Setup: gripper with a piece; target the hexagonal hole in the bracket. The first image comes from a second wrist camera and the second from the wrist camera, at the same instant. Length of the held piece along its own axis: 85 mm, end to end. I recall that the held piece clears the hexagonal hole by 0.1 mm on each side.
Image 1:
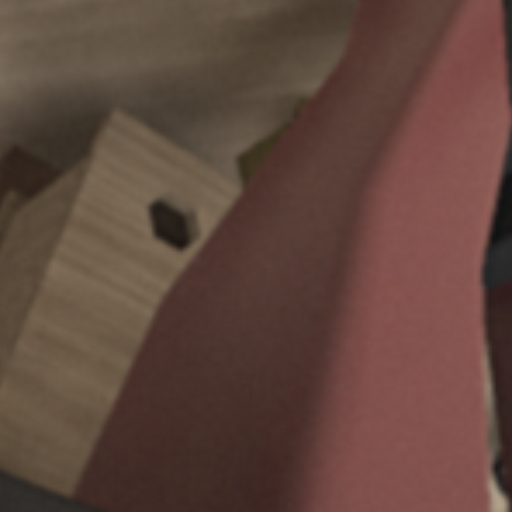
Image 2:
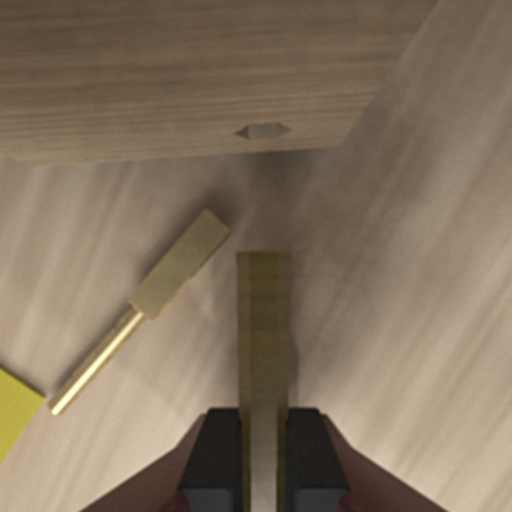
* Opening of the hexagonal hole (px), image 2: [263, 131]
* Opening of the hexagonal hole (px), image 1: [174, 221]
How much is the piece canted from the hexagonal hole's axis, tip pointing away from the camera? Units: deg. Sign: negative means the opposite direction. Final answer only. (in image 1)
-1.8
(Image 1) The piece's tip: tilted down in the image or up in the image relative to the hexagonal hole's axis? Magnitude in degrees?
Up, 3.1°
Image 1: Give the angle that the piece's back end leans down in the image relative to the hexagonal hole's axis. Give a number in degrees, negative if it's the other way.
3.1
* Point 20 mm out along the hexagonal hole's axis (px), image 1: [257, 162]
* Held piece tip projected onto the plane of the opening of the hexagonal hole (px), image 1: [179, 232]
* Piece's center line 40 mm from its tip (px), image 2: [263, 456]
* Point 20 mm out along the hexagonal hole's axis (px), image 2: [270, 253]
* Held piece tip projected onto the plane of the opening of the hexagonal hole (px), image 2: [256, 129]
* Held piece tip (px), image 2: [263, 251]
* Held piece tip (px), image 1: [260, 175]
